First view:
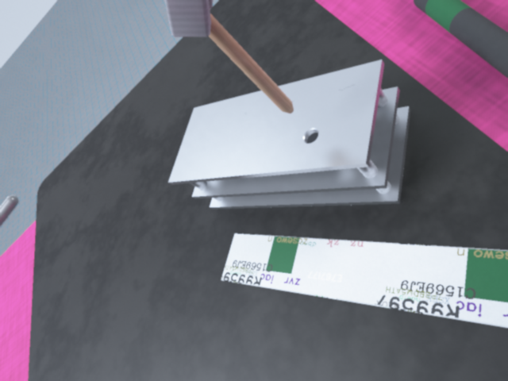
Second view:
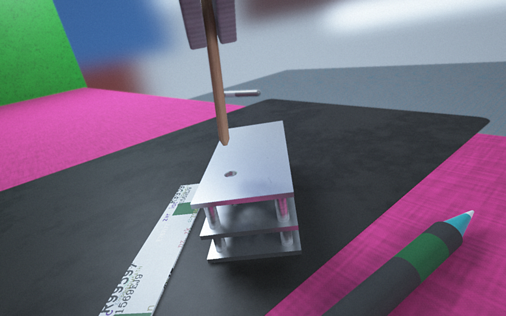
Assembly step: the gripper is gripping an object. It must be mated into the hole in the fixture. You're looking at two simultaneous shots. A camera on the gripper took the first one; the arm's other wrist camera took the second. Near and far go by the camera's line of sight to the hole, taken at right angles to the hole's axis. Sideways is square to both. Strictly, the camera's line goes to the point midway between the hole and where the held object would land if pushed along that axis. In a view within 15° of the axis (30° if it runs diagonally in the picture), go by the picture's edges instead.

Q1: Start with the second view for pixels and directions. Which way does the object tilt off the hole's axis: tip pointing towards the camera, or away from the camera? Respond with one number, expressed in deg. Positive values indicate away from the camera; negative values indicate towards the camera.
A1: -3.7

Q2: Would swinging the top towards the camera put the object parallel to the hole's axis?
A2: yes

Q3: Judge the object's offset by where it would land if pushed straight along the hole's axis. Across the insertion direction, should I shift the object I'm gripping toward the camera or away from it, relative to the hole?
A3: I should shift it away from the camera.

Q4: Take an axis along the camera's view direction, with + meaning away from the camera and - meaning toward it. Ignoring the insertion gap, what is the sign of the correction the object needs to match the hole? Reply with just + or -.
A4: +

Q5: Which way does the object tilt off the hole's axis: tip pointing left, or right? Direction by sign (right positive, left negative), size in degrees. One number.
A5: -5.3

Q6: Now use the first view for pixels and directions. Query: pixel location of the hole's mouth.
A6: x=310, y=135

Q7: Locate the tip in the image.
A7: x=291, y=111

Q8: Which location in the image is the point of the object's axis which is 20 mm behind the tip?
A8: x=252, y=70

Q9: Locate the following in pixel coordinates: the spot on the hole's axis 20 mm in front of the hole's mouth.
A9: x=279, y=103

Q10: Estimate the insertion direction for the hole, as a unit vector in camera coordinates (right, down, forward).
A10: [0.59, 0.43, 0.69]

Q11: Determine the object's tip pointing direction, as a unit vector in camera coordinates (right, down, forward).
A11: [0.63, 0.49, 0.60]

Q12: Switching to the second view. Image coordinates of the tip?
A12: x=225, y=145

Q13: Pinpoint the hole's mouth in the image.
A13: x=230, y=173

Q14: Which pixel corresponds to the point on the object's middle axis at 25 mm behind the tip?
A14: x=217, y=86

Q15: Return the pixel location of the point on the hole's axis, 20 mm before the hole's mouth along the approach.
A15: x=221, y=132

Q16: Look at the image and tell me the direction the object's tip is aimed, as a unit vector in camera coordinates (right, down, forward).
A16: [0.09, 0.94, 0.32]

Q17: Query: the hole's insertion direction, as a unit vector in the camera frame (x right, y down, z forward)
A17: [0.17, 0.90, 0.39]

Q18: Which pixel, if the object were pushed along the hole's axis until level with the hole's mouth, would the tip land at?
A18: x=231, y=174

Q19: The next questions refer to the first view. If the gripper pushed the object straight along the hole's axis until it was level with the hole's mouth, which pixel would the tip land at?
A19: x=312, y=134

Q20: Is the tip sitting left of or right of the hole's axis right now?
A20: right

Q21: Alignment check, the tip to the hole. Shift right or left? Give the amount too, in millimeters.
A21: 0.9 mm left
